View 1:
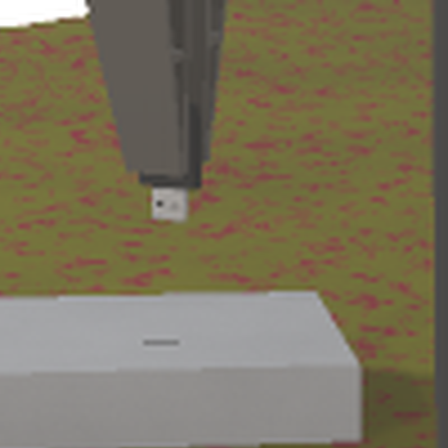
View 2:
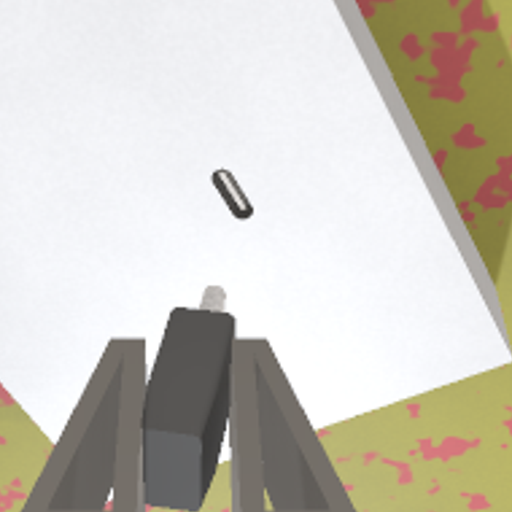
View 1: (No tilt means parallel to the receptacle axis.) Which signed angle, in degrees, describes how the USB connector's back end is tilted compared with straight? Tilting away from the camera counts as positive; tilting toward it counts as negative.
+7.3°

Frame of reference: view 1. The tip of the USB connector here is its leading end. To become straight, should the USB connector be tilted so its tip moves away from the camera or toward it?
It should be tilted so its tip moves away from the camera.

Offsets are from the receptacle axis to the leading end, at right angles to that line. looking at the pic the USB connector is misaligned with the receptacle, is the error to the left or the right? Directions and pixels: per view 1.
to the right

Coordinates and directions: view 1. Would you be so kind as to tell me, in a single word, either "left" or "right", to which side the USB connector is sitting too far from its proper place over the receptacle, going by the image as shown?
right

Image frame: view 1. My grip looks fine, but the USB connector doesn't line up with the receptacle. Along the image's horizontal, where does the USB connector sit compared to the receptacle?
To the right of it.
